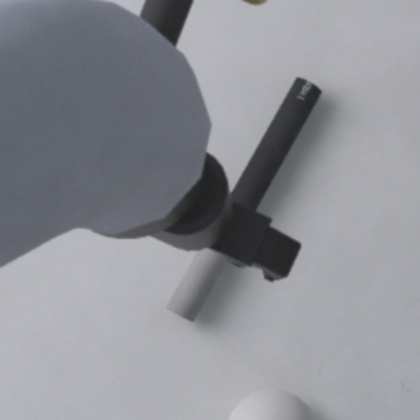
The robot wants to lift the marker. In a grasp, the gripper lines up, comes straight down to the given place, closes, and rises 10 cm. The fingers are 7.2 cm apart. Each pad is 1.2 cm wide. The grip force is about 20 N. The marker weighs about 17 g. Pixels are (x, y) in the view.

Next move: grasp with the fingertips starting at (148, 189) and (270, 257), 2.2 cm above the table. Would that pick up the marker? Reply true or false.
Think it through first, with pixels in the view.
Way in: clear.
Between the pads: nothing. They close 0.6 cm short of it.
Answer: false
